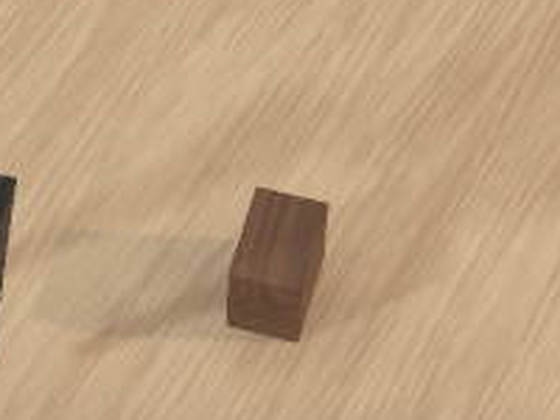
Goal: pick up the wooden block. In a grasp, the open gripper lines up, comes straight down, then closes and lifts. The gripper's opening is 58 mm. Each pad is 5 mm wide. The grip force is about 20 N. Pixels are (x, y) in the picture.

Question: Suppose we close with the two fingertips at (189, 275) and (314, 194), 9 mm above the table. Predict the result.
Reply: It slips out as the fingers close.
